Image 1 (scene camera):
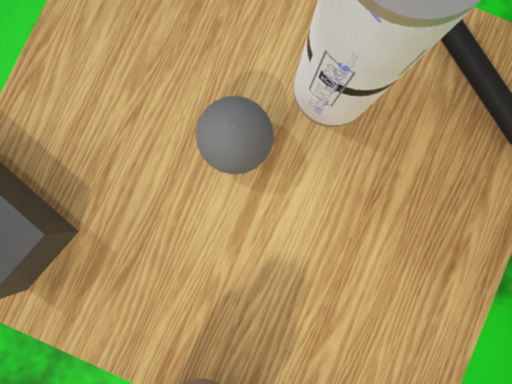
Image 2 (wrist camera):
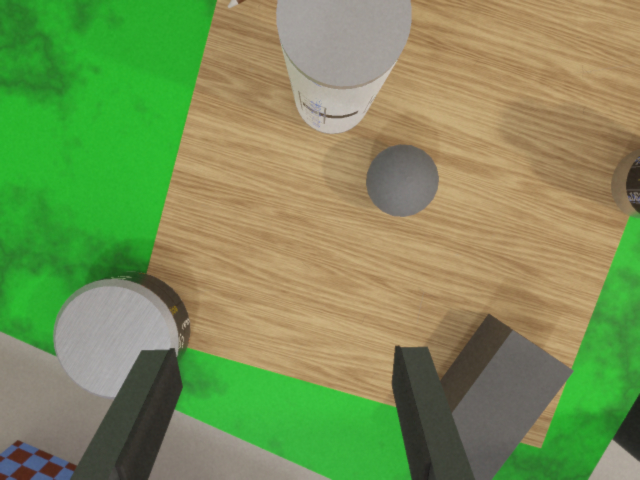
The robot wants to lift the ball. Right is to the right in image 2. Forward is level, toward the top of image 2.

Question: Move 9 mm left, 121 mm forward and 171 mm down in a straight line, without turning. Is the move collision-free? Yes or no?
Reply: No
